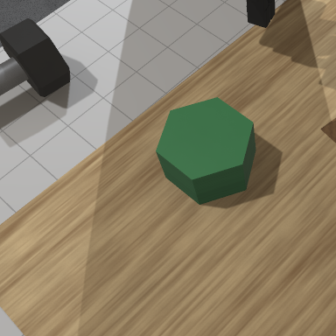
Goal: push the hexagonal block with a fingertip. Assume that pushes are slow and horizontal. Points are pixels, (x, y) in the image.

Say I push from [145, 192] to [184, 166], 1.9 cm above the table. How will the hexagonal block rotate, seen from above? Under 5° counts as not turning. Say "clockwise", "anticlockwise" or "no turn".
no turn
